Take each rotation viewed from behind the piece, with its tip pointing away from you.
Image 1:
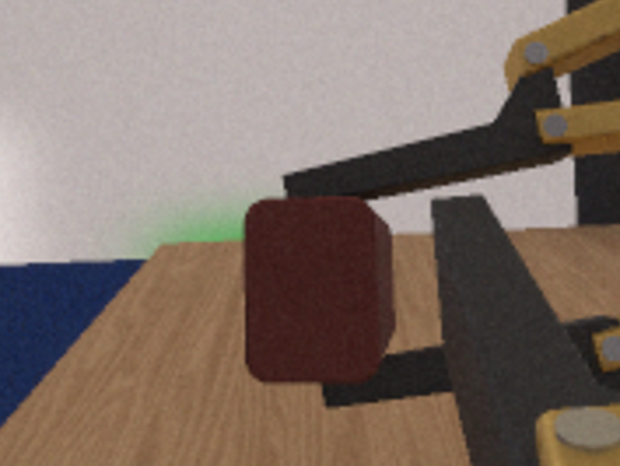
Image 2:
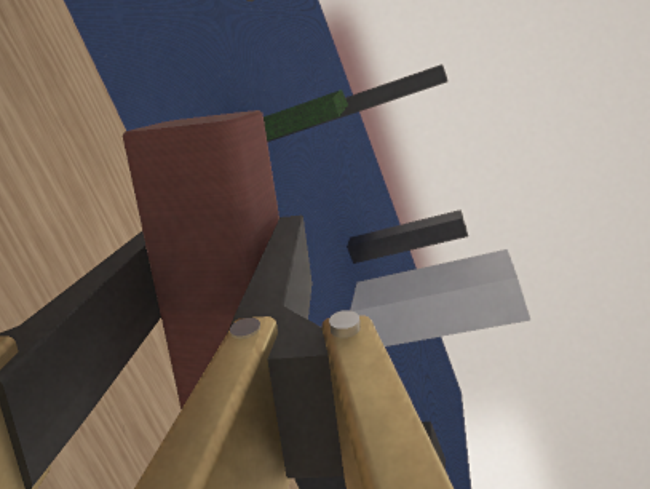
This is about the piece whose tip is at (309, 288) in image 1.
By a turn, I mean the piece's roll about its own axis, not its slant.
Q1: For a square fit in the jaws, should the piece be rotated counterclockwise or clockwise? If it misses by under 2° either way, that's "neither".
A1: clockwise
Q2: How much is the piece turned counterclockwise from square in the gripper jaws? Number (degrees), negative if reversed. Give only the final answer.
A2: +10
